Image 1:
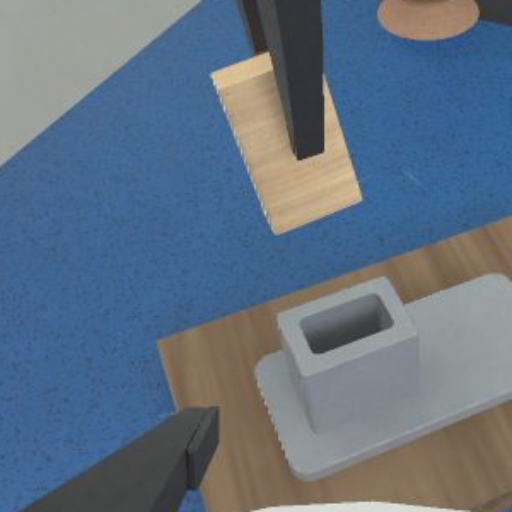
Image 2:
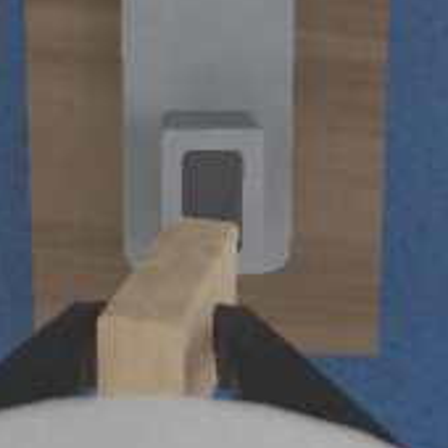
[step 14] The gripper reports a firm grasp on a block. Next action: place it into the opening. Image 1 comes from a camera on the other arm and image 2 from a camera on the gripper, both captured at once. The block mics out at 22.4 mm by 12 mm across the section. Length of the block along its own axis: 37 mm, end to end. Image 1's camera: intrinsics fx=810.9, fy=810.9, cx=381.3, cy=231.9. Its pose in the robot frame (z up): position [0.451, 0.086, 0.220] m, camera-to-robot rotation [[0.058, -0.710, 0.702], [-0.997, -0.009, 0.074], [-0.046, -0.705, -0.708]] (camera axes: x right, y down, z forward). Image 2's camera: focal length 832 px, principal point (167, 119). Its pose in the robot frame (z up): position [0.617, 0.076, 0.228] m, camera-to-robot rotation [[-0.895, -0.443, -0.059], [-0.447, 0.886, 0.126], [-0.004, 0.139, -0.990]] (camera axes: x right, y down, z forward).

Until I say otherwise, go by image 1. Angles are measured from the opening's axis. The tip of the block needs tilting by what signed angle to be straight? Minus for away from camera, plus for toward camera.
-13°

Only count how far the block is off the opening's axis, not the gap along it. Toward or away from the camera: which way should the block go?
Toward the camera

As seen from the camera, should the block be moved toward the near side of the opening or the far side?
near

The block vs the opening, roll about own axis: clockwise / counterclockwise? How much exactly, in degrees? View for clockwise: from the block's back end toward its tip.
2 deg clockwise

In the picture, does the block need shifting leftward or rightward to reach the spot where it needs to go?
It needs shifting rightward.

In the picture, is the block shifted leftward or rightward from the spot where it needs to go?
It's shifted leftward.

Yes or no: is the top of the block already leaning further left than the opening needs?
yes
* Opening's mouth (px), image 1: (346, 322)
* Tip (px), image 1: (313, 207)
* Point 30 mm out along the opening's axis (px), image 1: (337, 247)
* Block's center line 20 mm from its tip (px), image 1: (287, 134)
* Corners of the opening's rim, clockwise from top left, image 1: (296, 320), (376, 291), (396, 325), (313, 356)
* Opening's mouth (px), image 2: (212, 202)
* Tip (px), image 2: (202, 278)
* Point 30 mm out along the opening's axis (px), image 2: (220, 240)
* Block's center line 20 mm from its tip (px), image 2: (173, 333)
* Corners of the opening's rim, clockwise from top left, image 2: (181, 150), (243, 149), (242, 254), (182, 254)
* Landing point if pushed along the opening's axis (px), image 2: (195, 217)
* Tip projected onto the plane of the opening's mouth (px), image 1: (329, 317)

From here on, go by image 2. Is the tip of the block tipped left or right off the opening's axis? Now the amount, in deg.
15 deg right

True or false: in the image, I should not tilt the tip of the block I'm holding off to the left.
False

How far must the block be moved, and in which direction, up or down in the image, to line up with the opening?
3.5 mm up

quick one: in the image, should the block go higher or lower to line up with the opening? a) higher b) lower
a
